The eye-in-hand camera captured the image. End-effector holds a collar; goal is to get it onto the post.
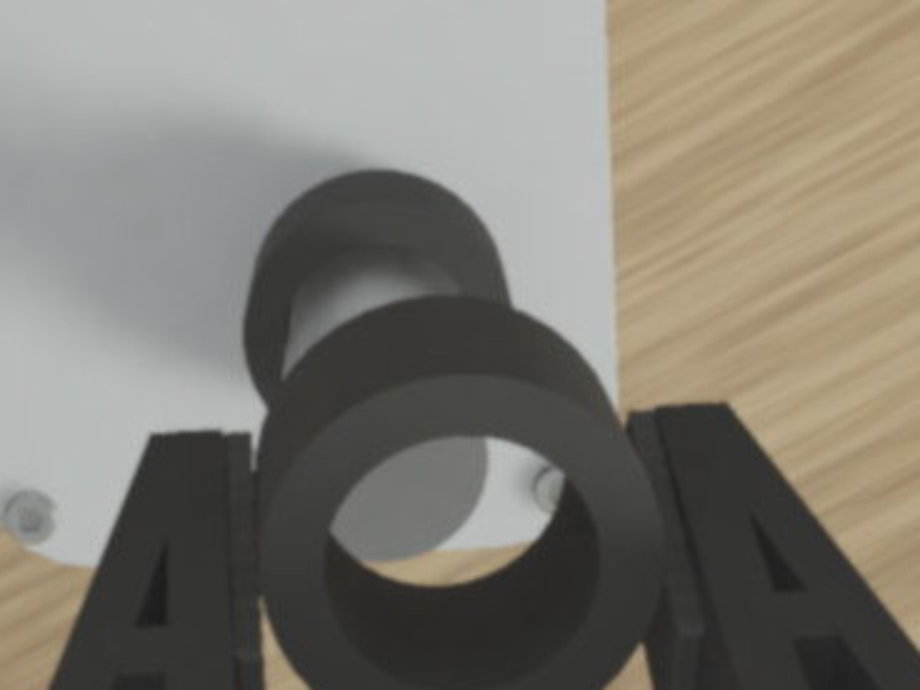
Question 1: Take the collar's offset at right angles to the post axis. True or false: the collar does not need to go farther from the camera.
False
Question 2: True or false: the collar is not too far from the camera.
True
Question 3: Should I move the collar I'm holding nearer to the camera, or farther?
I should move it farther.
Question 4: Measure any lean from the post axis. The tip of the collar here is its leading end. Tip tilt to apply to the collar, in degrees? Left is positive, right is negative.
-3°
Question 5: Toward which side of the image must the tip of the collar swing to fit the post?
Right
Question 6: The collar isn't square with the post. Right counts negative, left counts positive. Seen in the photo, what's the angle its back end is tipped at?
-3°
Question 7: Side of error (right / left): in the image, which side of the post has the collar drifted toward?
Right
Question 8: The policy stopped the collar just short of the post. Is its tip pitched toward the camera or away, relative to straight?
Its tip is pitched toward the camera.
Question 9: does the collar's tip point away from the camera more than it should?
no
